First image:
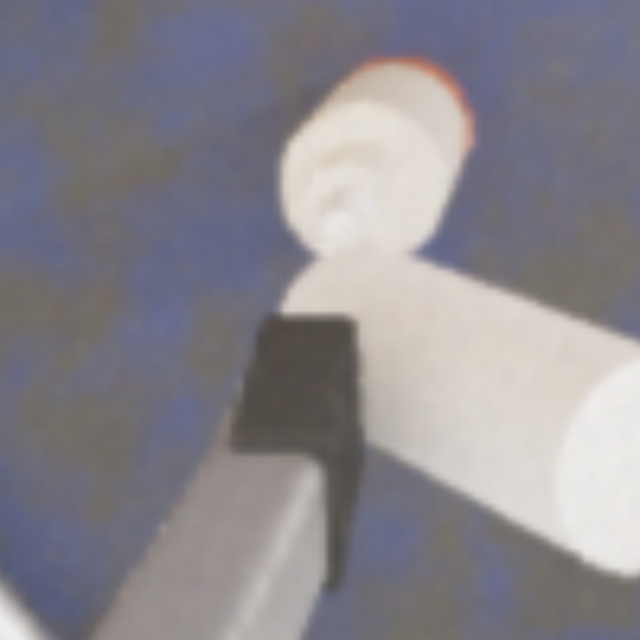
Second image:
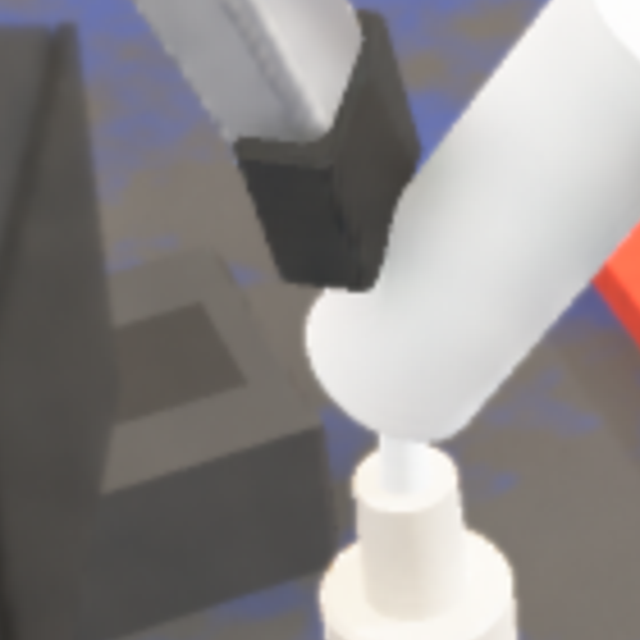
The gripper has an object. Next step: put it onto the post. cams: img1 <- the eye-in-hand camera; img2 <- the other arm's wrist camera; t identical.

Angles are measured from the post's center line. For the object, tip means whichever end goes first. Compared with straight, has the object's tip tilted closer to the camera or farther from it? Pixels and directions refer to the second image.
Farther from the camera.

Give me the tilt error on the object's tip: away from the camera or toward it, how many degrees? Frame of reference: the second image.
Away from the camera, 15°

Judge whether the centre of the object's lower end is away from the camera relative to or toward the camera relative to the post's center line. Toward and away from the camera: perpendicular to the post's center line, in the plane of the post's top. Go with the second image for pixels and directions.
toward

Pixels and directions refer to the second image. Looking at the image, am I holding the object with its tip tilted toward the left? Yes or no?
Yes

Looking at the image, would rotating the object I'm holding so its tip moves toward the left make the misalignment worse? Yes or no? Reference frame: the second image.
Yes

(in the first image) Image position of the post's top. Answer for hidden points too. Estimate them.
[337, 225]

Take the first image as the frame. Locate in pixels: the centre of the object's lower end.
[354, 330]

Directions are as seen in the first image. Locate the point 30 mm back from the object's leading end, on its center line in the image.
[552, 421]

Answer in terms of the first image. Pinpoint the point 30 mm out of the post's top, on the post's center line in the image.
[286, 307]

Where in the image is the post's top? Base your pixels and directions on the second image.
[397, 404]

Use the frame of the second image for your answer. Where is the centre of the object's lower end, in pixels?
[390, 364]

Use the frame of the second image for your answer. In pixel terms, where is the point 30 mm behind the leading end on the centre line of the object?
[592, 117]

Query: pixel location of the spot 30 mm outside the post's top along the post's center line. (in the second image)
[365, 86]

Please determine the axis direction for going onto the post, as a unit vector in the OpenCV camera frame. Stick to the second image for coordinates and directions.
[0.04, 0.83, 0.55]

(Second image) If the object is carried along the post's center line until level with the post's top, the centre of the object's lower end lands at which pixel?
[400, 464]

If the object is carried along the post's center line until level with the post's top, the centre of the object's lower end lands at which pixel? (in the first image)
[367, 302]

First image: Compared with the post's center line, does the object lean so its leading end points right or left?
left
